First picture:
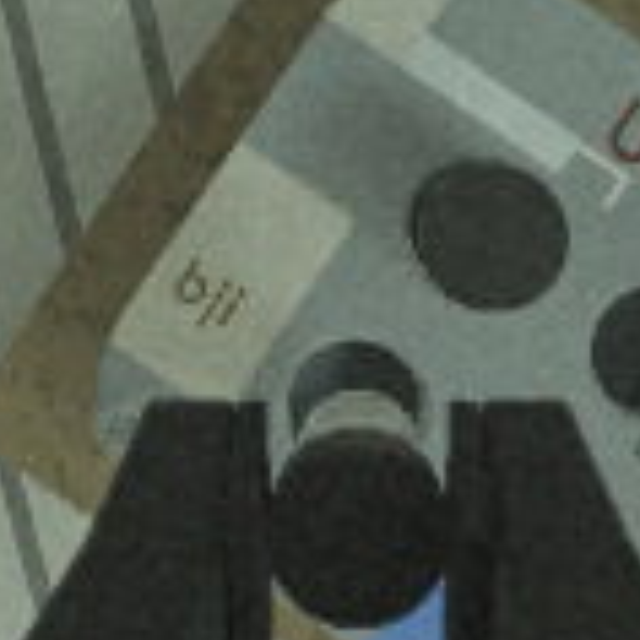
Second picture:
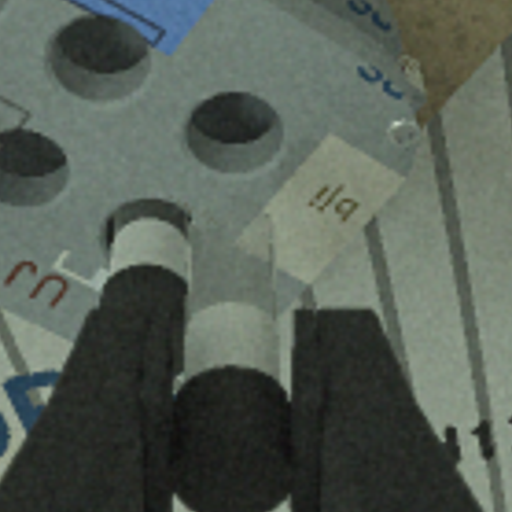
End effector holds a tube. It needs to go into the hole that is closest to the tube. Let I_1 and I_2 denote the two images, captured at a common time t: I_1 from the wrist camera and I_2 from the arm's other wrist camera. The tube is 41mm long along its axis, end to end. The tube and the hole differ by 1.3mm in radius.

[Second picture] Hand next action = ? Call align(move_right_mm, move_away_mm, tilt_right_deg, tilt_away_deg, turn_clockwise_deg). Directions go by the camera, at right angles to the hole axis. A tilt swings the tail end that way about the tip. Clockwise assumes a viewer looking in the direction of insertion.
align(0.3, 0.7, 0, 0, 0)
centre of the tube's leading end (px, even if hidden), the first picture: [357, 447]
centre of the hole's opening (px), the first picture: [354, 409]
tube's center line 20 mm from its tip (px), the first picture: [358, 486]
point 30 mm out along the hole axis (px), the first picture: [353, 457]
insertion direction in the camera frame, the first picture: [0.00, -0.19, 0.98]
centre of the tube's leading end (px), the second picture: [232, 226]
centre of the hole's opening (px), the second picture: [234, 137]
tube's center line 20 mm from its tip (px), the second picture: [232, 339]
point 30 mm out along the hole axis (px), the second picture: [235, 284]
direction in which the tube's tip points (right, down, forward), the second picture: [0.00, -0.70, 0.71]
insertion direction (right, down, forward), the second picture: [0.00, -0.70, 0.71]
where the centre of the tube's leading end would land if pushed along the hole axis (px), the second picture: [231, 132]
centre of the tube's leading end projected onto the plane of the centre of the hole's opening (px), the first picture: [358, 416]
